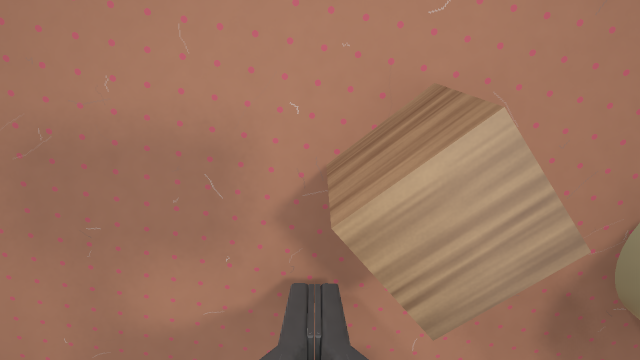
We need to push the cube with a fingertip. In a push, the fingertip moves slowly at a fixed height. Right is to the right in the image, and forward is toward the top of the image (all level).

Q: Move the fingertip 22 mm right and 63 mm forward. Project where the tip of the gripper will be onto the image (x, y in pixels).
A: [390, 137]

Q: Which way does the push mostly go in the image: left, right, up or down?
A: up

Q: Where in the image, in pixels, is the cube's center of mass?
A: [433, 200]

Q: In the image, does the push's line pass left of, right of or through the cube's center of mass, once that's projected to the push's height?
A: Left of it

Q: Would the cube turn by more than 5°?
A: Yes.

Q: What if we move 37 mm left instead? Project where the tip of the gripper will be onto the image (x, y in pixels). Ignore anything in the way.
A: [209, 311]

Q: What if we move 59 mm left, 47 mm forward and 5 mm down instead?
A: [126, 184]

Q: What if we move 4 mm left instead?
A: [301, 310]

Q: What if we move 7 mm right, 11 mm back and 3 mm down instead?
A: [334, 327]

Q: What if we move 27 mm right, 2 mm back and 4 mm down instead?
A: [388, 306]
